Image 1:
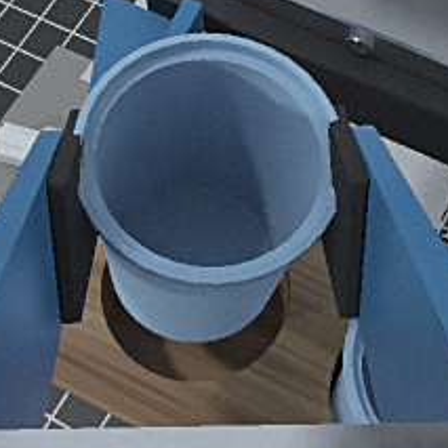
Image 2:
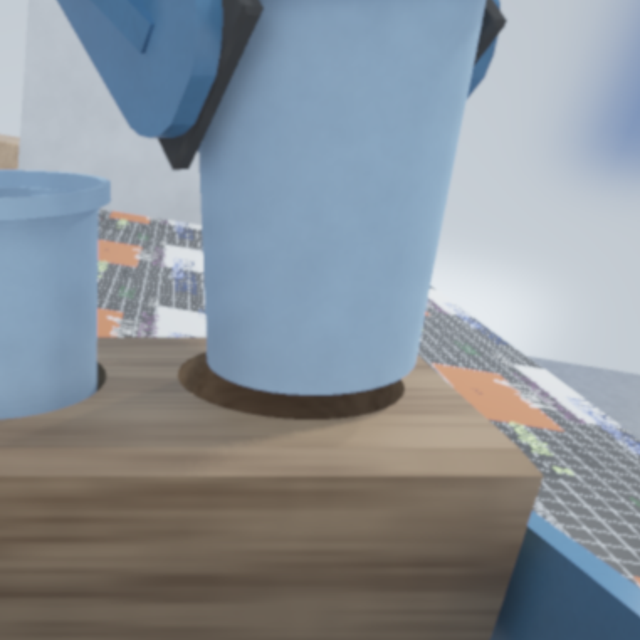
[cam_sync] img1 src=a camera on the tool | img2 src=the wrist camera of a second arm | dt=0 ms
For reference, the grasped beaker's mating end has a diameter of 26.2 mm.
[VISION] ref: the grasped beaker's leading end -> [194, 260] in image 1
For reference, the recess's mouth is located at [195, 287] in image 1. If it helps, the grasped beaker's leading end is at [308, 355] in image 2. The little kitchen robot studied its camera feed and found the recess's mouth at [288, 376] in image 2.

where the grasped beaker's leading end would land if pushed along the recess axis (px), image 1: [194, 267]
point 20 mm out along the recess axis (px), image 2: [307, 218]
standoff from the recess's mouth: 0.39 cm
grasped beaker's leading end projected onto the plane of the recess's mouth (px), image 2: [304, 384]
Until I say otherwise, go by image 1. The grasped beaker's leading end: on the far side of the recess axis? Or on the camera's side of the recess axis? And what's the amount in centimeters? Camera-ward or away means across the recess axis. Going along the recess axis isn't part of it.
0.33 cm to the far side
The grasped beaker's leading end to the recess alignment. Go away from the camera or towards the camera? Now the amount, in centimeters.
0.33 cm towards
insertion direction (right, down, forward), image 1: [0.00, 0.37, 0.93]
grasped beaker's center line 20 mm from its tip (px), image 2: [320, 187]
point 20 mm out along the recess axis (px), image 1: [192, 245]
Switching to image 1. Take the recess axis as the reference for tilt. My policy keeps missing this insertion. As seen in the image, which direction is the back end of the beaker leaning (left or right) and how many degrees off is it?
Right, 4 degrees
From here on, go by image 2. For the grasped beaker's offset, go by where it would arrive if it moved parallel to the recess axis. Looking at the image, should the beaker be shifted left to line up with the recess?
Yes
